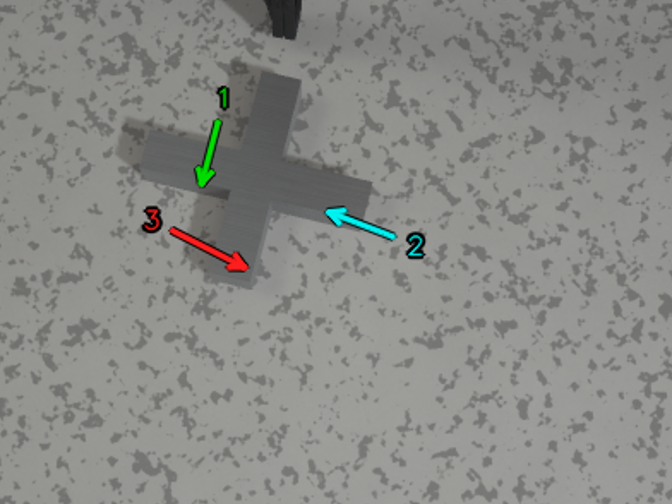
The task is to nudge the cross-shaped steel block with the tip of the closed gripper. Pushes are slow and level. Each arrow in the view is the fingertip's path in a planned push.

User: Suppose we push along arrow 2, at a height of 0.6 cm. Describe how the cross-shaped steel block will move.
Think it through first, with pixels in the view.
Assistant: The push goes from (393, 236) to (328, 212).
In the view, it goes mostly left.
The center of mass is at (257, 181).
The push's line passes through the center of mass.
Pushing left, through the center of mass, slides it with almost no turn.
Answer: It slides along with almost no turn.
